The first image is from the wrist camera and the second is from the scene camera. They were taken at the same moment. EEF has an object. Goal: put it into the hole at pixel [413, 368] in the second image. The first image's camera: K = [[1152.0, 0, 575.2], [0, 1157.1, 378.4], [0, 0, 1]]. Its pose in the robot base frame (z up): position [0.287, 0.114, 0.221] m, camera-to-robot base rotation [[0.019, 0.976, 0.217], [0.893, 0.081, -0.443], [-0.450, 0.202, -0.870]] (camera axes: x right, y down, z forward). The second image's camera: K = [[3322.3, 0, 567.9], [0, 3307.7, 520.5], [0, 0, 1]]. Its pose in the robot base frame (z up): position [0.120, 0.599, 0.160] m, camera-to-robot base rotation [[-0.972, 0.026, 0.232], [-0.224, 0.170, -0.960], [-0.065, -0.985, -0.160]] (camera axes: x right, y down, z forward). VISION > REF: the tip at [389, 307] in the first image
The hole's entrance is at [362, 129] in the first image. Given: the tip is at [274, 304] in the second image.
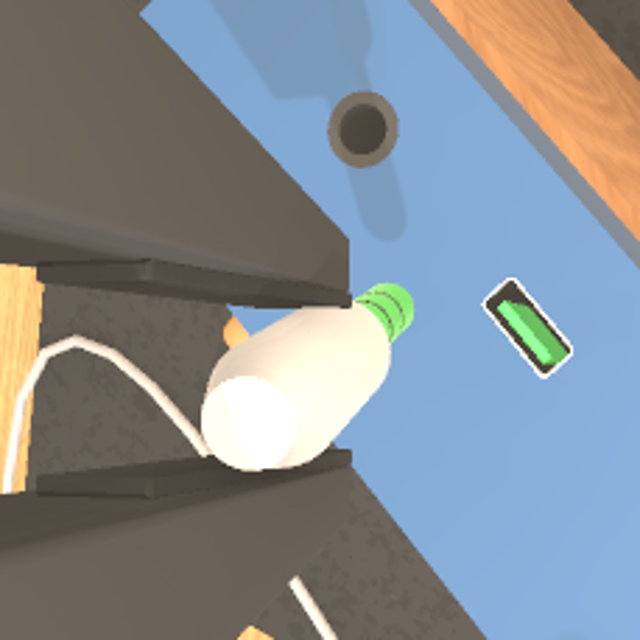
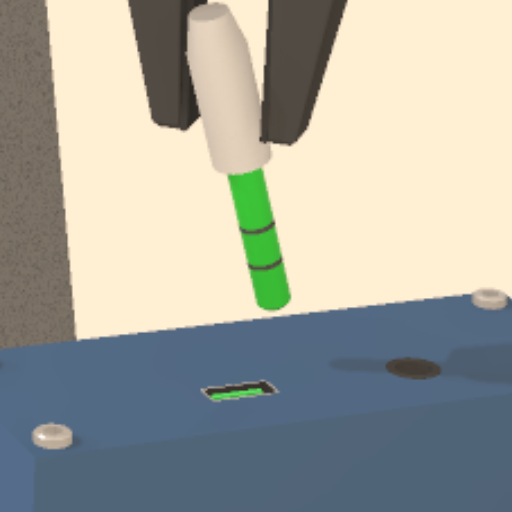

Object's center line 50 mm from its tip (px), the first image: [280, 397]
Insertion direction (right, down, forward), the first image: [0.23, 0.00, 0.97]
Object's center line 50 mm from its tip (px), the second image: [219, 58]
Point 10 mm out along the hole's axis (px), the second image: [417, 317]
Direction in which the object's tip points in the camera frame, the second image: [0.14, 0.81, 0.57]
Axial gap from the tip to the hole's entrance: 11.8 mm
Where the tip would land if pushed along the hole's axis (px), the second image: [270, 364]
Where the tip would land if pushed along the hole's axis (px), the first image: [424, 313]
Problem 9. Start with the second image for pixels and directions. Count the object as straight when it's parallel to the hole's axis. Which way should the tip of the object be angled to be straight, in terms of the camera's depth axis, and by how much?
Toward the camera, 10°
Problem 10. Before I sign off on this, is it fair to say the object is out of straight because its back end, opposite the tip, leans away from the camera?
No
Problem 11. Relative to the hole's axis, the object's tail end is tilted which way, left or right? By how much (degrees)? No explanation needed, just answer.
Left, 14 deg
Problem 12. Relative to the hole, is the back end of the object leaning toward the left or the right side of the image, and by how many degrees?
Toward the left side, 14 degrees
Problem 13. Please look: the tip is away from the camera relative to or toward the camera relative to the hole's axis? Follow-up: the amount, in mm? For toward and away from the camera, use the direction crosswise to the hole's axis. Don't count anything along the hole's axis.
Toward, 3.6 mm
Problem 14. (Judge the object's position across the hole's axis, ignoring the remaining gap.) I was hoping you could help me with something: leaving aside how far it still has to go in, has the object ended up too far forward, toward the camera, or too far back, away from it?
forward
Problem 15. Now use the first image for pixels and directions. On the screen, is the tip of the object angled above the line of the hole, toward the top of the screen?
Yes
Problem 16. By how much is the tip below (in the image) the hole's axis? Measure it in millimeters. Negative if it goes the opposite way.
20.3
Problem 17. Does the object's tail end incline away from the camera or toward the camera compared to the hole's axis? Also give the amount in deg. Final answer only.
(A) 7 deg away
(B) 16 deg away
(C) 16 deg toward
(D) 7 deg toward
C
